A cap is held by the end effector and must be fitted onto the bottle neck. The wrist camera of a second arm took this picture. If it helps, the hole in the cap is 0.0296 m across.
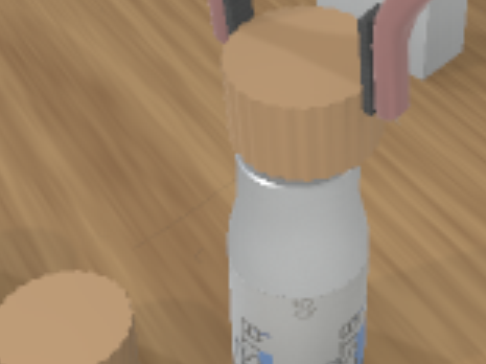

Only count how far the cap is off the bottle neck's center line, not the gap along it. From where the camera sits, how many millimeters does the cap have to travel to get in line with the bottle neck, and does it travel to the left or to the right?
1.7 mm, to the left
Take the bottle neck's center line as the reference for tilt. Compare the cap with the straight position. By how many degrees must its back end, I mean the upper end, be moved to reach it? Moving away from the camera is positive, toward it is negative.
+6.0°
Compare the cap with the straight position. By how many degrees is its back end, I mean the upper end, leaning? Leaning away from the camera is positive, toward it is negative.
-6.0°
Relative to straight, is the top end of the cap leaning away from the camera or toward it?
It leans 6.0 degrees toward the camera.
